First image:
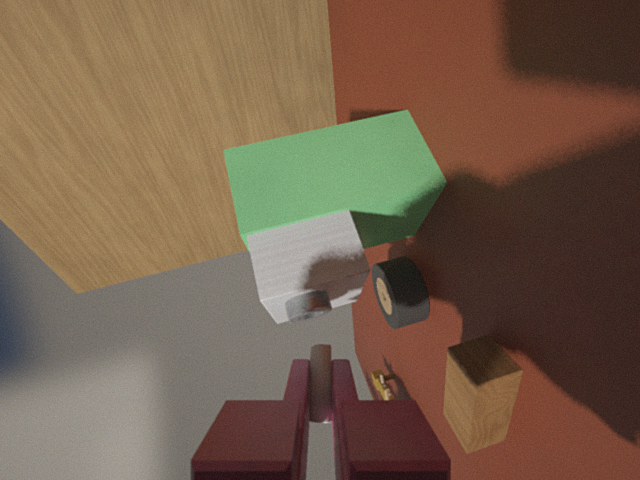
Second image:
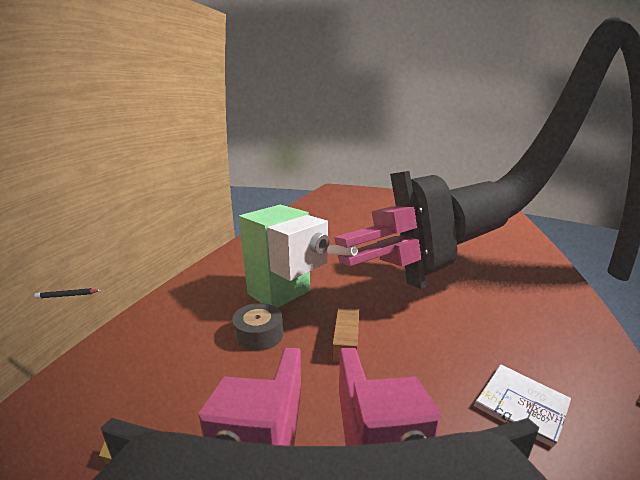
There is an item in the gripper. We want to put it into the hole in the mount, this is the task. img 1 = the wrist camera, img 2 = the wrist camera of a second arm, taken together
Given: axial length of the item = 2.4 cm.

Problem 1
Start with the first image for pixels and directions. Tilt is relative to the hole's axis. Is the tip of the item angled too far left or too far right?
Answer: Too far right

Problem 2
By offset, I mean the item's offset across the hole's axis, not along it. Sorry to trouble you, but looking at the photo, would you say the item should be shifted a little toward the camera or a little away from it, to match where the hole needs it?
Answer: toward

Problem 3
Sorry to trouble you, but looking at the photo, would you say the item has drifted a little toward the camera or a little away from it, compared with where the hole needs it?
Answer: away
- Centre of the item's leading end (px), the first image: (320, 345)
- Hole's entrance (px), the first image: (310, 315)
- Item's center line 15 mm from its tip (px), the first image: (320, 391)
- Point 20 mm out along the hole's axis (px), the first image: (326, 372)
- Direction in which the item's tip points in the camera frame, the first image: [0.00, -0.92, 0.40]
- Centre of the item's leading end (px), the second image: (330, 249)
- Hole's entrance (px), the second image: (322, 244)
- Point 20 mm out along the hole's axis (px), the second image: (342, 251)
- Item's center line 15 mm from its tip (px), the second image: (345, 250)
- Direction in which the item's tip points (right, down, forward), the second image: [-0.69, 0.01, 0.72]
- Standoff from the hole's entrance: 10.7 mm
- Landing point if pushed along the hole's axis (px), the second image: (320, 246)
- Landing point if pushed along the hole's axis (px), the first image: (313, 316)
